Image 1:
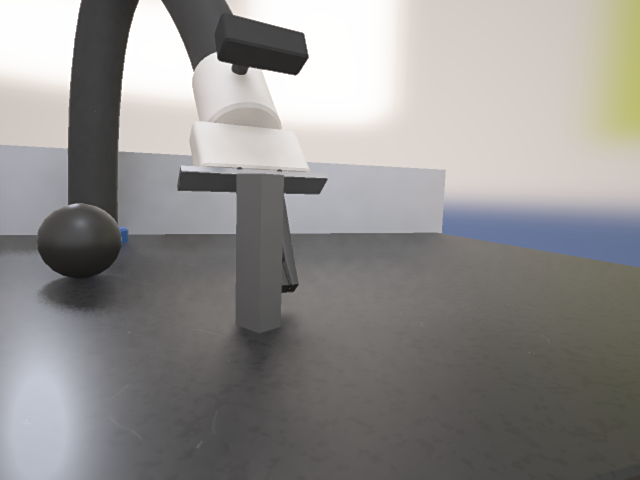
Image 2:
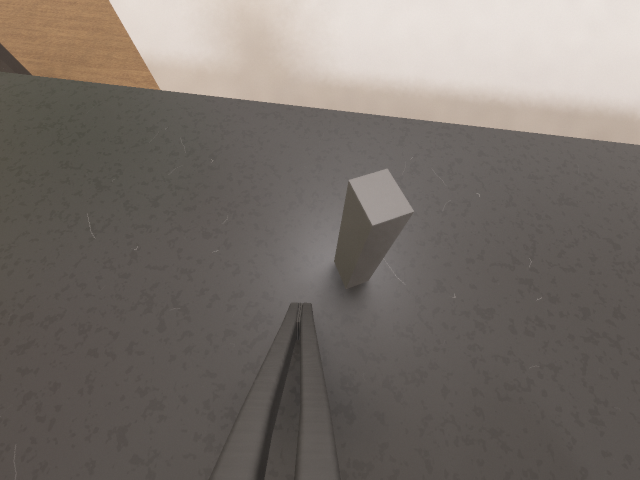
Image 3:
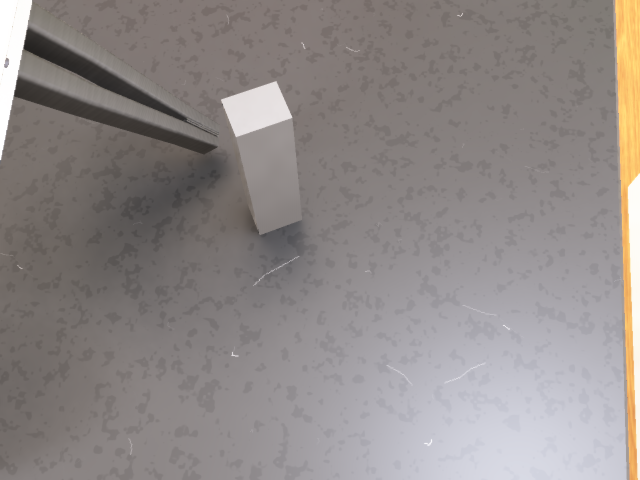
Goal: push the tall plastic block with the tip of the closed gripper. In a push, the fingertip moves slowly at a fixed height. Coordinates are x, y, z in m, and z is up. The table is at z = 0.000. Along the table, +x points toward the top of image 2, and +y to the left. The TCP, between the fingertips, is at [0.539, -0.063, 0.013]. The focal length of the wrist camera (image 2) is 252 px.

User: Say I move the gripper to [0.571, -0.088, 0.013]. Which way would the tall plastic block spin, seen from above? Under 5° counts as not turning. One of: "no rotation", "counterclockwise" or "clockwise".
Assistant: clockwise
